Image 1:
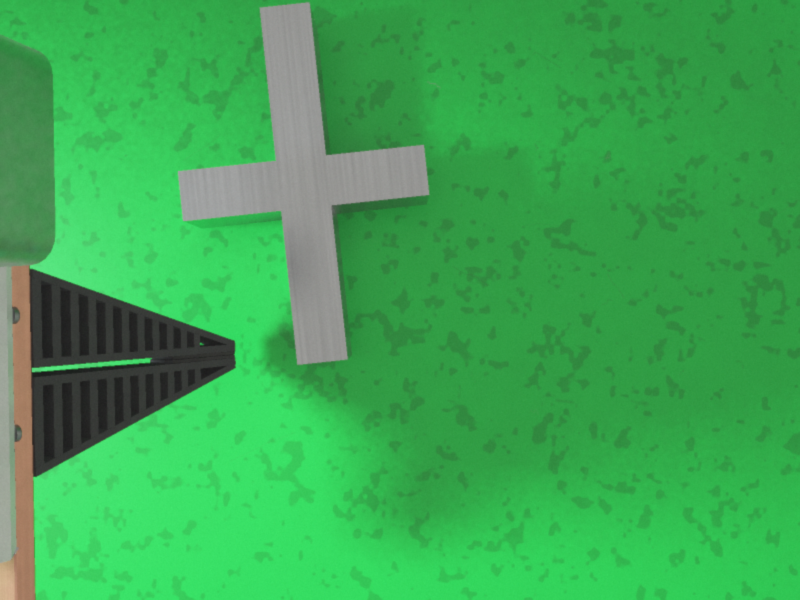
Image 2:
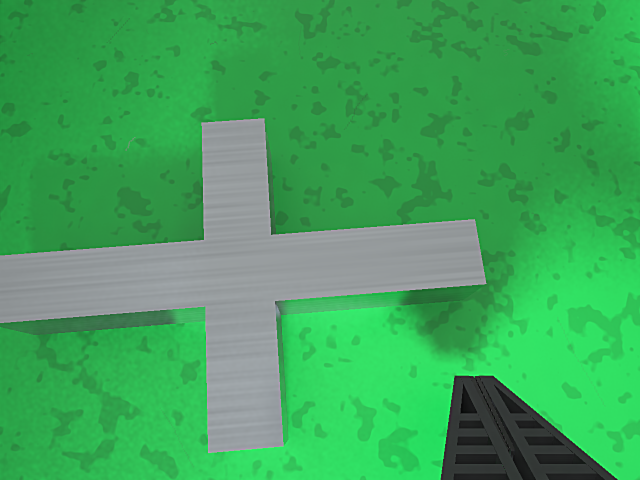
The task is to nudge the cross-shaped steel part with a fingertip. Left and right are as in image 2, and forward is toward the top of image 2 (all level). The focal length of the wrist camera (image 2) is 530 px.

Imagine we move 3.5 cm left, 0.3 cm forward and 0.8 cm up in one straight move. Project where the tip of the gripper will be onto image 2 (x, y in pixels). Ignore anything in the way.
(347, 385)

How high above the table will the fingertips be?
2.5 cm

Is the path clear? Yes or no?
Yes

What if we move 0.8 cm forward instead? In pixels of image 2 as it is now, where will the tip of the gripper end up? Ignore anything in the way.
(469, 368)

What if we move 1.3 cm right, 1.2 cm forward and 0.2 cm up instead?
(515, 351)

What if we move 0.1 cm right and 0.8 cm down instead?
(466, 396)

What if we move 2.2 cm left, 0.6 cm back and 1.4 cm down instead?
(387, 416)
